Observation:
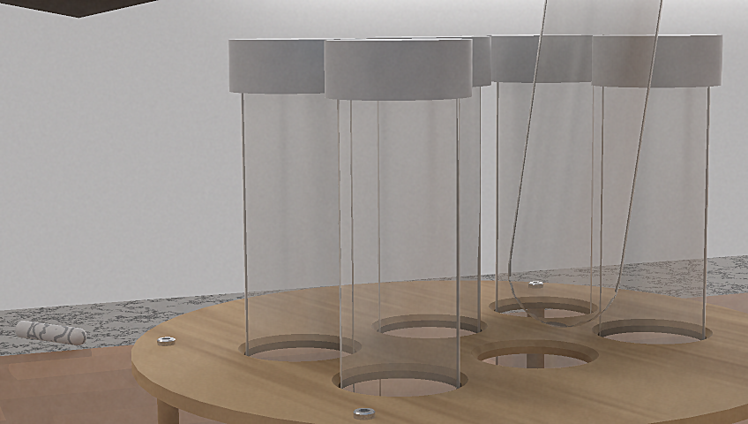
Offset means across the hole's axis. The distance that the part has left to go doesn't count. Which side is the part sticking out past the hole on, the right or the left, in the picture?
right

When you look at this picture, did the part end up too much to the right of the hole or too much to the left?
right

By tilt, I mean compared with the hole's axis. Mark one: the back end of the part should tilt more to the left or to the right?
left

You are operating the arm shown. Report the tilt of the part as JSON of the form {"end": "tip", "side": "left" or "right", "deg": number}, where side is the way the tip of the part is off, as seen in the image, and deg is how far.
{"end": "tip", "side": "left", "deg": 7}
